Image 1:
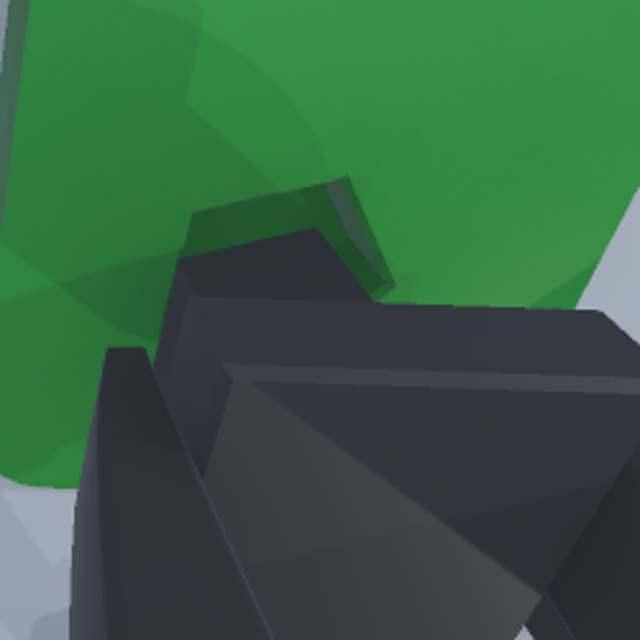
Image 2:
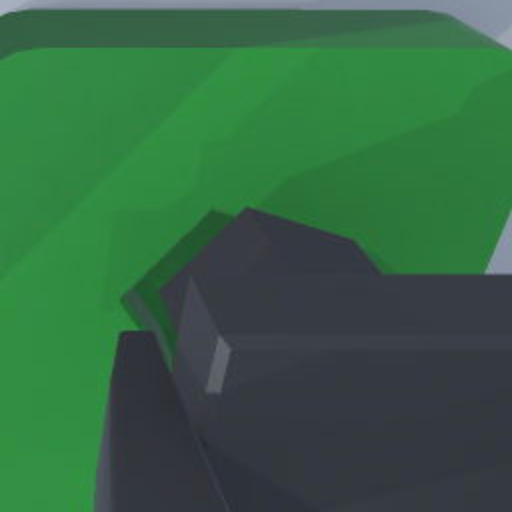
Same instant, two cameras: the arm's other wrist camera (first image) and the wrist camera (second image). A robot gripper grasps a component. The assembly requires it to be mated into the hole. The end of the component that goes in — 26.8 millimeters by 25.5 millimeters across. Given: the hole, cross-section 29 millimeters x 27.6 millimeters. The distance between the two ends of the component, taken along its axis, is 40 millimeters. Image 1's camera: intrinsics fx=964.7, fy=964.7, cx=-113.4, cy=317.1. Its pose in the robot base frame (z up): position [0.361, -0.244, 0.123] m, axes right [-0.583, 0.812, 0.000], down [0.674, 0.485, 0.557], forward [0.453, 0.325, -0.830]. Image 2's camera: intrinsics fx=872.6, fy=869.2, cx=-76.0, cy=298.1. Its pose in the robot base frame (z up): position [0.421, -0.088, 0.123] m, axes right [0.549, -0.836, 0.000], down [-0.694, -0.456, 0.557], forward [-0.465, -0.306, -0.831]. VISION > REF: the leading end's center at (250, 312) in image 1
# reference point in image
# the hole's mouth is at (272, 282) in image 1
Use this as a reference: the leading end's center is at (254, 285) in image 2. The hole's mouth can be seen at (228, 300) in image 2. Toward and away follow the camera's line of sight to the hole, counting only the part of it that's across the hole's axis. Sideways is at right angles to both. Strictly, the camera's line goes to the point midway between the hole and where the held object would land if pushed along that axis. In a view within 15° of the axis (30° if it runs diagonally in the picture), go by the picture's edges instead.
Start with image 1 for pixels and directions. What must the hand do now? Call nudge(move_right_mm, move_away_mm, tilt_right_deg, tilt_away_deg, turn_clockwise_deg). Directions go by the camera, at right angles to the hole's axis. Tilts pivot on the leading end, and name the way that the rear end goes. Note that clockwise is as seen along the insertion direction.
nudge(4.3, -1.3, 0, 0, 0)
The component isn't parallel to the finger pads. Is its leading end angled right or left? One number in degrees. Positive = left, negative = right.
0
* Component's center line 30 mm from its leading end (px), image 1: (339, 471)
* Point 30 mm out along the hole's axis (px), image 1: (368, 434)
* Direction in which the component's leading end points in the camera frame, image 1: [0.00, -0.56, 0.83]
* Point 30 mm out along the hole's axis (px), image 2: (301, 441)
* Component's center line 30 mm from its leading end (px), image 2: (337, 427)
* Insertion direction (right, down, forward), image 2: [0.00, -0.56, 0.83]
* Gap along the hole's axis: 2 mm
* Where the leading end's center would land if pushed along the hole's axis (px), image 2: (251, 279)
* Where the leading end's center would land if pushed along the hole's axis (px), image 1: (246, 305)
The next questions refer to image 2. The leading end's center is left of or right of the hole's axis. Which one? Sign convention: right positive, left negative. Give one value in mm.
+4
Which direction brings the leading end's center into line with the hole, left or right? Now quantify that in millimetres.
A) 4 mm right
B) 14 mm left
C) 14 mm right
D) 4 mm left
D
